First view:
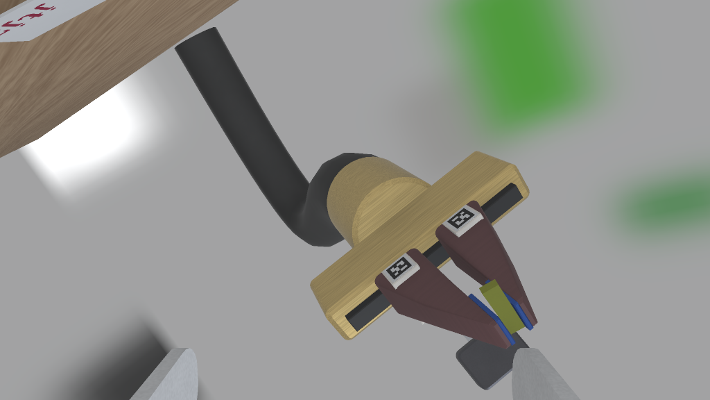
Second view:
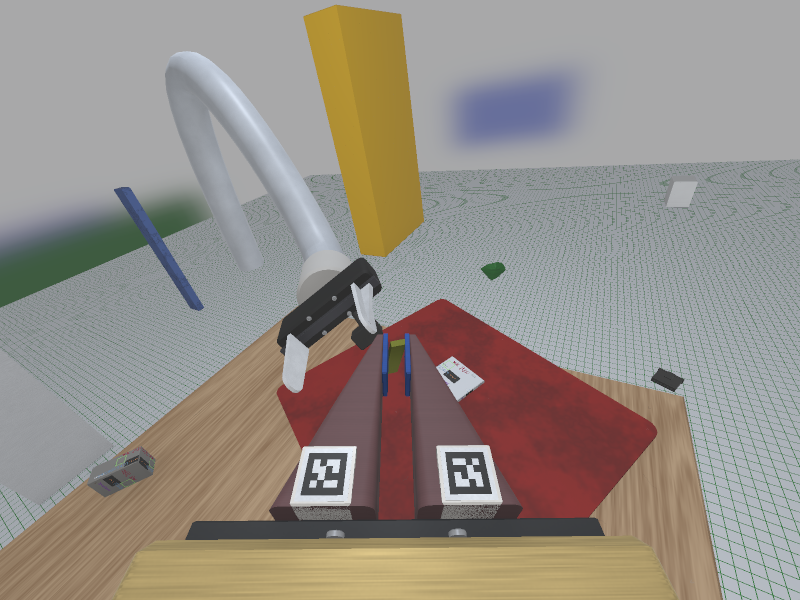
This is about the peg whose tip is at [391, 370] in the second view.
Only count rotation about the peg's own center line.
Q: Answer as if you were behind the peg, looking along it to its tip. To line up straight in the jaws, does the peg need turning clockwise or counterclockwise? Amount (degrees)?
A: 13.3 degrees clockwise
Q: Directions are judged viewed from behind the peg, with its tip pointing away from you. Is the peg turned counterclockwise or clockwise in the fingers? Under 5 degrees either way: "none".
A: Counterclockwise
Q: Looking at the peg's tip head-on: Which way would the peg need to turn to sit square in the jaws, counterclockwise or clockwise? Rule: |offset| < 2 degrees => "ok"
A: Counterclockwise
